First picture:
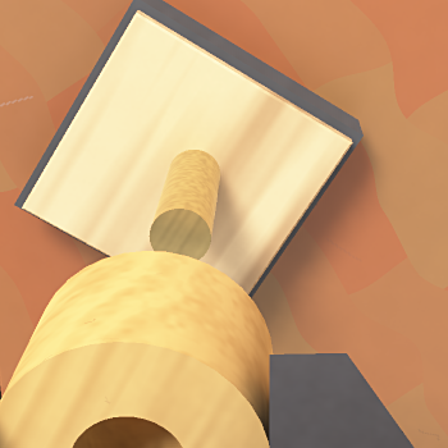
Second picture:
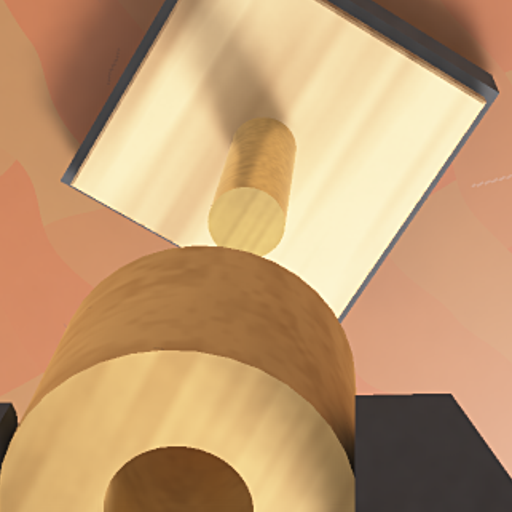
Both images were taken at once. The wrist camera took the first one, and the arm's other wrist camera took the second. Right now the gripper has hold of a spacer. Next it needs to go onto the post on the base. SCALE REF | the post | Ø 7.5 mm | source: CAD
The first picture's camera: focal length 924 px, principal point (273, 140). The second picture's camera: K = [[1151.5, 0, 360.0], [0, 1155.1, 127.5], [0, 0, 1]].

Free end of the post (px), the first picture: (180, 237)
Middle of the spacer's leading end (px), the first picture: (154, 357)
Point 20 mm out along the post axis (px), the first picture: (161, 317)
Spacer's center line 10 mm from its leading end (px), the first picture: (139, 423)
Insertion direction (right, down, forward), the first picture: [0.00, -0.31, 0.95]
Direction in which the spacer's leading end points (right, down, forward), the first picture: [0.01, -0.32, 0.95]
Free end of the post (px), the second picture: (246, 223)
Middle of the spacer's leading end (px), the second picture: (207, 381)
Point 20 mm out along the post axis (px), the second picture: (224, 320)
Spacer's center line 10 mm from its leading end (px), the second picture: (190, 459)
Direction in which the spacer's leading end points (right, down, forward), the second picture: [-0.01, -0.30, 0.95]
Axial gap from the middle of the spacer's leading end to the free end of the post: 28.4 mm
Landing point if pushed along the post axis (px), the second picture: (243, 229)
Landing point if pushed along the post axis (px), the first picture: (182, 232)
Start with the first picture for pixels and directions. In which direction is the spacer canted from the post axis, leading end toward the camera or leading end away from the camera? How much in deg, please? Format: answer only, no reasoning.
Toward, 0.7°
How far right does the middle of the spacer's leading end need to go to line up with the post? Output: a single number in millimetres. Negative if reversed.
-0.2
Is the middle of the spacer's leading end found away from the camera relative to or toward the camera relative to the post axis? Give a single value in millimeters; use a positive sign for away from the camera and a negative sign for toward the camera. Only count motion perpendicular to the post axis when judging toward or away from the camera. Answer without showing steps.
-0.7
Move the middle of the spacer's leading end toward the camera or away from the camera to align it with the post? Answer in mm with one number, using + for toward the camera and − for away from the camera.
-0.7
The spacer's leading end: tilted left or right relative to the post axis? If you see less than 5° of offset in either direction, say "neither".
neither
